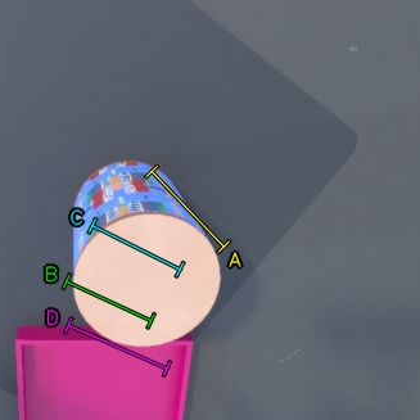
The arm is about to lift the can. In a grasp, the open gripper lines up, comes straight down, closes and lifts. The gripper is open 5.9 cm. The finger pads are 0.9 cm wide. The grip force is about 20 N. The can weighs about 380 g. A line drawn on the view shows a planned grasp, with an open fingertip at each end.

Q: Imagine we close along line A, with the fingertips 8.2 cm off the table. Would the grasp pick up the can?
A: No.
